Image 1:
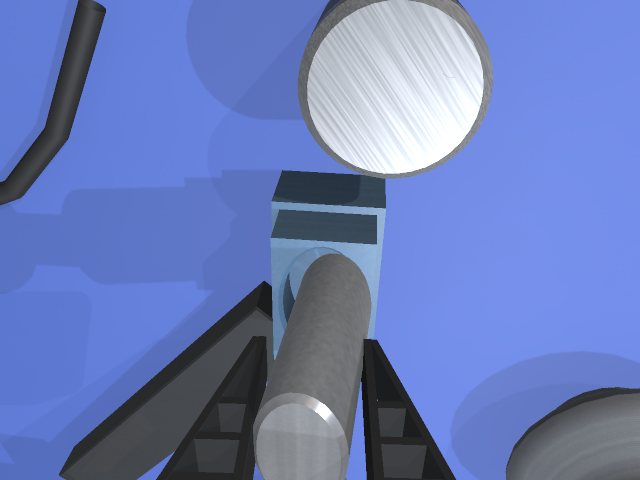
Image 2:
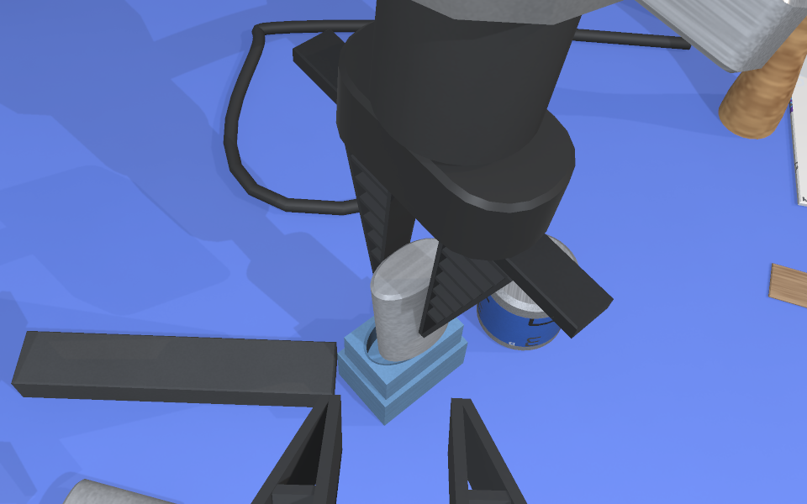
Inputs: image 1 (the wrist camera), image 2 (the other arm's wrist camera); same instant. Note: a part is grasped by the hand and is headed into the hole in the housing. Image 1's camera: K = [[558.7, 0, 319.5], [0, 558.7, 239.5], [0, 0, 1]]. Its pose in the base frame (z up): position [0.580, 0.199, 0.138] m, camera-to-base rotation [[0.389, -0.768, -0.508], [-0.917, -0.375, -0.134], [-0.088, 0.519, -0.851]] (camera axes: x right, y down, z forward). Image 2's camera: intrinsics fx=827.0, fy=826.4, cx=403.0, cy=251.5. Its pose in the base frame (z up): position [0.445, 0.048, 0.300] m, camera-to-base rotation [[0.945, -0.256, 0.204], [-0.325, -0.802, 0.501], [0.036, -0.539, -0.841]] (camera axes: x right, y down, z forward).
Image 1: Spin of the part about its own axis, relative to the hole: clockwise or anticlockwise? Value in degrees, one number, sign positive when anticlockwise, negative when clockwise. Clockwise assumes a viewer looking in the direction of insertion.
0.3
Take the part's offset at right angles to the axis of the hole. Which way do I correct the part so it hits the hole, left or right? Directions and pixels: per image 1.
left
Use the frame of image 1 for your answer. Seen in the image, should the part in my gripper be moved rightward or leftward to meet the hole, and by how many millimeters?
Leftward, 3.1 mm
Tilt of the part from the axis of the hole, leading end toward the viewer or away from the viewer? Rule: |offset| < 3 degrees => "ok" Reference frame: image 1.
ok
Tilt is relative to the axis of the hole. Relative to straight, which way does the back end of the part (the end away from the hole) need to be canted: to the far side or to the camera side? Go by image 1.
Camera side
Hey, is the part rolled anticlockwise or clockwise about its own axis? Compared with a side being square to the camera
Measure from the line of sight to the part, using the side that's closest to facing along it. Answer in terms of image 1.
anticlockwise
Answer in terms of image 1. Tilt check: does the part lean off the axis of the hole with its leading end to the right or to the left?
right
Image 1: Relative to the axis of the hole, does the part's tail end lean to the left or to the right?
left
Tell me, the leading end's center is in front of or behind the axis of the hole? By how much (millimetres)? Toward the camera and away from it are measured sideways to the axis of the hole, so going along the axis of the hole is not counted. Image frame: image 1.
in front, 2.1 mm
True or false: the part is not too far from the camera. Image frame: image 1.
True
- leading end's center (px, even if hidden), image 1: (335, 303)
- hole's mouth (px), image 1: (321, 306)
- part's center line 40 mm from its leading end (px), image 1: (301, 444)
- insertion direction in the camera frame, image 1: [0.09, -0.52, 0.85]
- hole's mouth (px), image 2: (404, 331)
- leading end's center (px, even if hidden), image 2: (414, 333)
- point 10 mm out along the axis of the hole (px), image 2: (405, 318)
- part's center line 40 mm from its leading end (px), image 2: (410, 271)
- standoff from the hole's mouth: 0.9 mm
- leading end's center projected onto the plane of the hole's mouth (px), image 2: (414, 334)
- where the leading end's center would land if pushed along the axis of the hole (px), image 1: (335, 301)
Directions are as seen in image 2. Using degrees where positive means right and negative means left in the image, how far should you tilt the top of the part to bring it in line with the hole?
4.5°
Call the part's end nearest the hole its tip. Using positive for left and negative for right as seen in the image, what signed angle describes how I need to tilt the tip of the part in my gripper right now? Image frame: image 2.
4.5°
